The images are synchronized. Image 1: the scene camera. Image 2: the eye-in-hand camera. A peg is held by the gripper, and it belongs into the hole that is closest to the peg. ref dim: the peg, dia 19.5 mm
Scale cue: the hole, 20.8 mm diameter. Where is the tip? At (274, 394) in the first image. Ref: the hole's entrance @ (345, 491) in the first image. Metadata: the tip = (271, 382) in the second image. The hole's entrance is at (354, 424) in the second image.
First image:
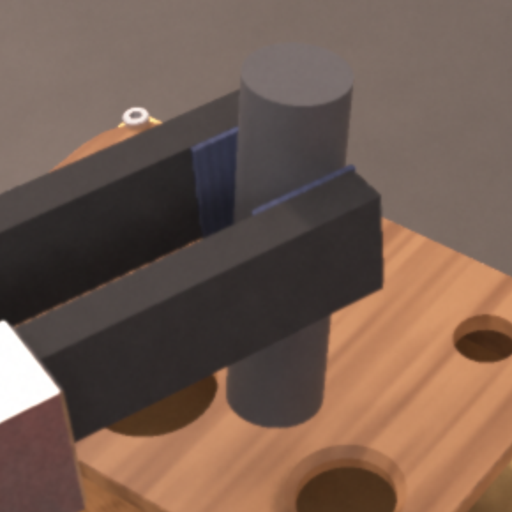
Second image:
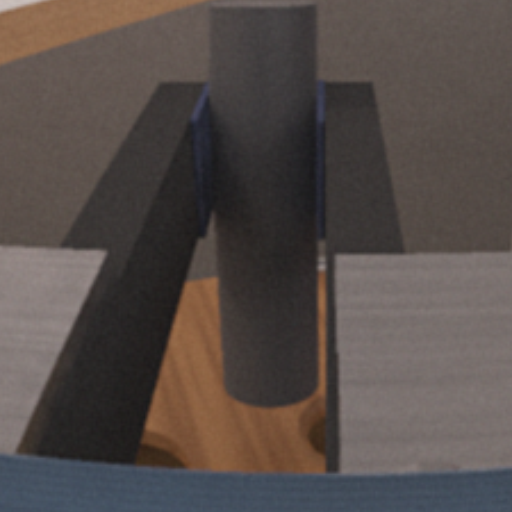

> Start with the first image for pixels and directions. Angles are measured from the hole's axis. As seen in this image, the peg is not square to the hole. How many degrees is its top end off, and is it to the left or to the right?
7 degrees, to the right
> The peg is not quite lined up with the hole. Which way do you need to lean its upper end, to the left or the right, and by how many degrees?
To the left, 7°
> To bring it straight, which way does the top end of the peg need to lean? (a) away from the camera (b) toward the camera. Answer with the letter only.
b
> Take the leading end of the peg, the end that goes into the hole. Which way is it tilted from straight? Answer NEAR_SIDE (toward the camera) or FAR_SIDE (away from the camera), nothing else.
NEAR_SIDE
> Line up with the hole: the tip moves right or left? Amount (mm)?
right, 13 mm
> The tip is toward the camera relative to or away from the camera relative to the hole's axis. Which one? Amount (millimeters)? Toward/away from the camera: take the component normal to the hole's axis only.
away, 13 mm
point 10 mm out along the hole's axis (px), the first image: (343, 458)
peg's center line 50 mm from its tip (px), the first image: (289, 192)
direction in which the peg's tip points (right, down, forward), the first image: [-0.09, 0.74, 0.67]
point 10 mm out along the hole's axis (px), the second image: (355, 391)
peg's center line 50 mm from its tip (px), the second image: (264, 144)
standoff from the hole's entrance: 16 mm
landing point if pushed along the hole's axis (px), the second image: (274, 438)
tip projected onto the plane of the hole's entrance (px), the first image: (280, 448)
